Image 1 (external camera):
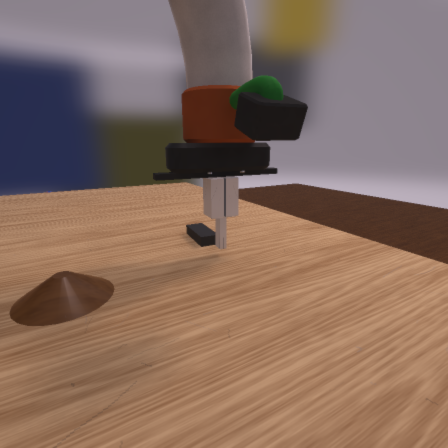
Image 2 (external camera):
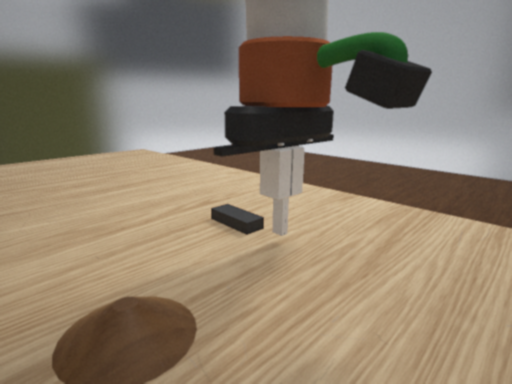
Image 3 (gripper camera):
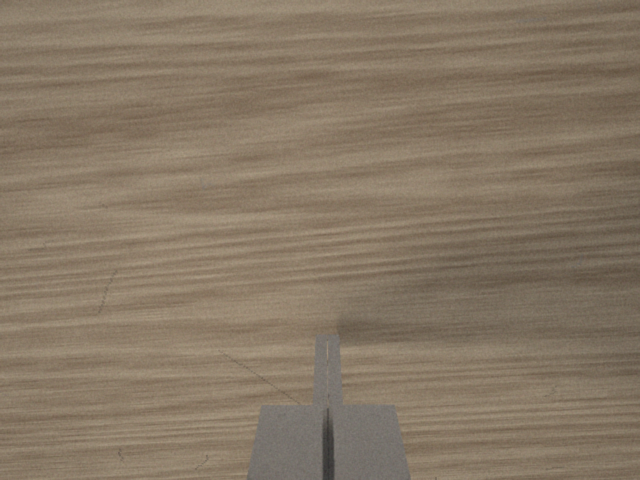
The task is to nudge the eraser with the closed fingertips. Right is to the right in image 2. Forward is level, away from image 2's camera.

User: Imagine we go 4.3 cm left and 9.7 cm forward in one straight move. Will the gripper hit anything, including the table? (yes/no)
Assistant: yes
